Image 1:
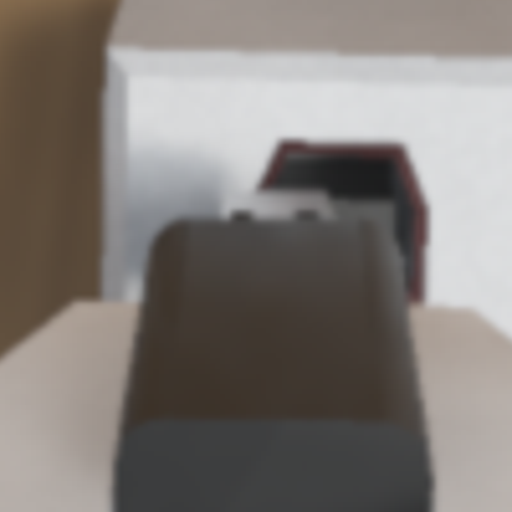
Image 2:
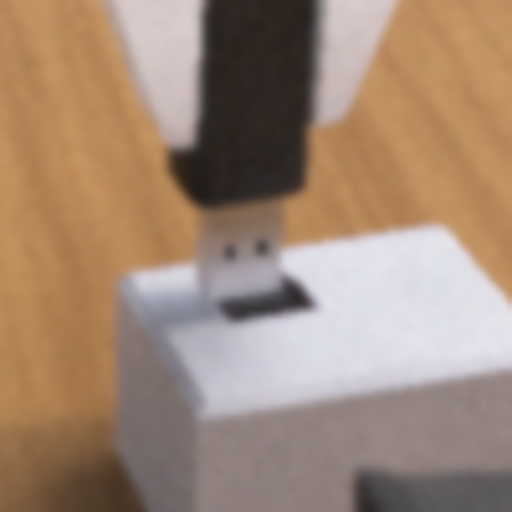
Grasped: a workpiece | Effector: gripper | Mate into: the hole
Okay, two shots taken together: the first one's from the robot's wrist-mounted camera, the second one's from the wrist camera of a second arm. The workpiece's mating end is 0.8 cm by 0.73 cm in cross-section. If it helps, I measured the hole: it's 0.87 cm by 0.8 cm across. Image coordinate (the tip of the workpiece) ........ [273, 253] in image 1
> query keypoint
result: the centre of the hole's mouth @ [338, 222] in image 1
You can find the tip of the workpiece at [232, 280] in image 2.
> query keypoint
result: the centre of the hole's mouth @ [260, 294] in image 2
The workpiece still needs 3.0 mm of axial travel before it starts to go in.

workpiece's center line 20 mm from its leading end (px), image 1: [273, 358]
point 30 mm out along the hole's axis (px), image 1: [351, 382]
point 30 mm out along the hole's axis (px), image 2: [271, 41]
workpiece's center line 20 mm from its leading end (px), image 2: [238, 112]
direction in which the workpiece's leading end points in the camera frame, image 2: [0.05, 0.84, 0.54]
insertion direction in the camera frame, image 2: [0.05, 0.84, 0.54]
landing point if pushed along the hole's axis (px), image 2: [231, 304]
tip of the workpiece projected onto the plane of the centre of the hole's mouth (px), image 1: [273, 239]

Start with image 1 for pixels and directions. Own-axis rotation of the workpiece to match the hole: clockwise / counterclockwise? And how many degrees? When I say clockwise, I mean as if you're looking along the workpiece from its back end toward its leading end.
1 degree clockwise

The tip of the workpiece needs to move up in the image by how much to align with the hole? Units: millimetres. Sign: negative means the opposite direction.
1

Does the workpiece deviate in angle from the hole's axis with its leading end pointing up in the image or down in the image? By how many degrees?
0 degrees

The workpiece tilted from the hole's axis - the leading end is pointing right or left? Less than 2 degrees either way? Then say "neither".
neither

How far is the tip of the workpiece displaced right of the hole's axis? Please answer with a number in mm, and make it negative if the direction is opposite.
-4

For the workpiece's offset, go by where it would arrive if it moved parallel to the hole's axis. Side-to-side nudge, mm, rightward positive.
4 mm

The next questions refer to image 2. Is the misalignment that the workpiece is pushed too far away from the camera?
No

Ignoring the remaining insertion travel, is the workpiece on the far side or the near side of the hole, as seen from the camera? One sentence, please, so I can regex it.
It is on the near side.
